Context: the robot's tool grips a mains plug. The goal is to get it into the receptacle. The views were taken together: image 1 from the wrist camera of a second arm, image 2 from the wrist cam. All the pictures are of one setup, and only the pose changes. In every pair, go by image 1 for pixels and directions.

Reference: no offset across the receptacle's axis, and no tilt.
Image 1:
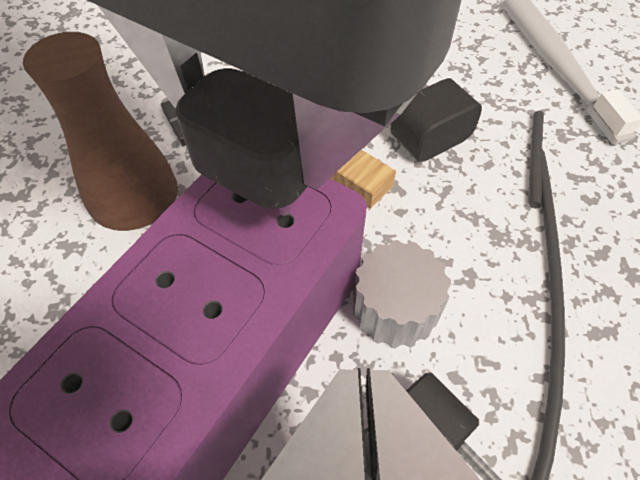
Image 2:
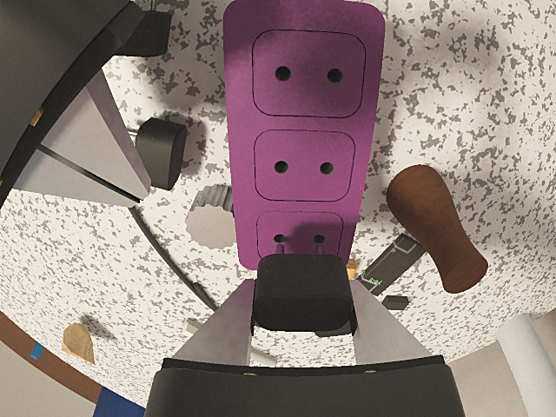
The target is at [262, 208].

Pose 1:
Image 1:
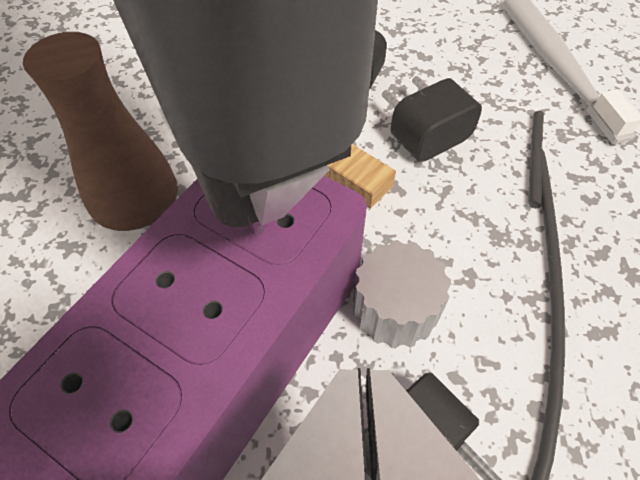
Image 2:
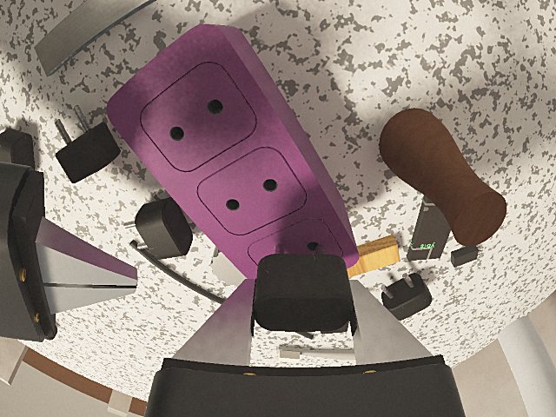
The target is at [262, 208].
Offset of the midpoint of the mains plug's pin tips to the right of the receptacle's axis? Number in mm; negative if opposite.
-5.1
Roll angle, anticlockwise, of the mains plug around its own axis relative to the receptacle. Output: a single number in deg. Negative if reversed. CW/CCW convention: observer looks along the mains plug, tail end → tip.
-32
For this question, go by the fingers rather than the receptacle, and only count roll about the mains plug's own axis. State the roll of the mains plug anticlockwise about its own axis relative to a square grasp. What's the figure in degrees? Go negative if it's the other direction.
0
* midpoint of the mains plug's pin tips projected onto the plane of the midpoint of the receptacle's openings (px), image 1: [247, 209]

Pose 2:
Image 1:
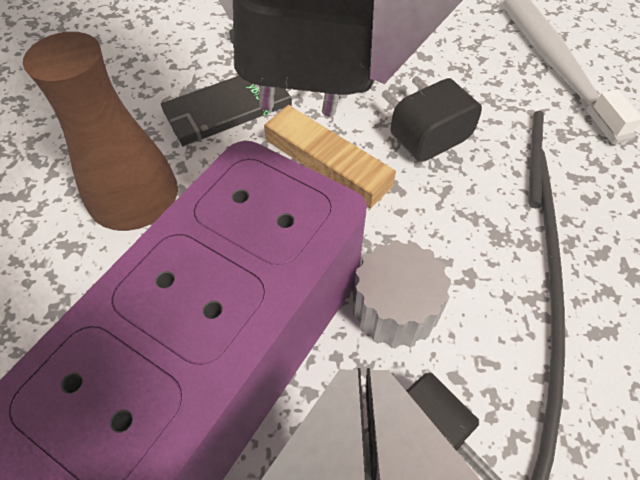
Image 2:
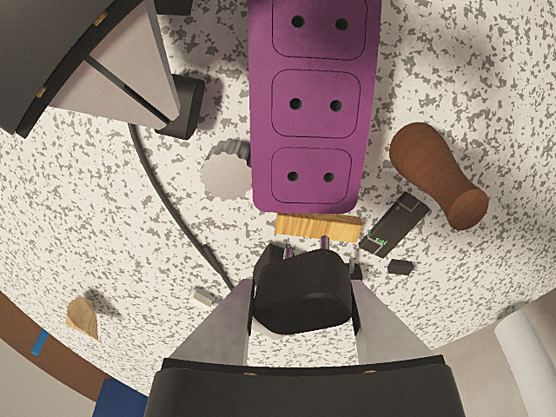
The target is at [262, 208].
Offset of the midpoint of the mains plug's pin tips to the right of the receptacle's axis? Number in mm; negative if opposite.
14.5
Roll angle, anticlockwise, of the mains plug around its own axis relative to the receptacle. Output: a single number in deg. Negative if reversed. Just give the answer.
32
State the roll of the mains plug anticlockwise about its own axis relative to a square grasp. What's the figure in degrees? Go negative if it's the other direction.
32
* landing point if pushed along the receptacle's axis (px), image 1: [301, 175]
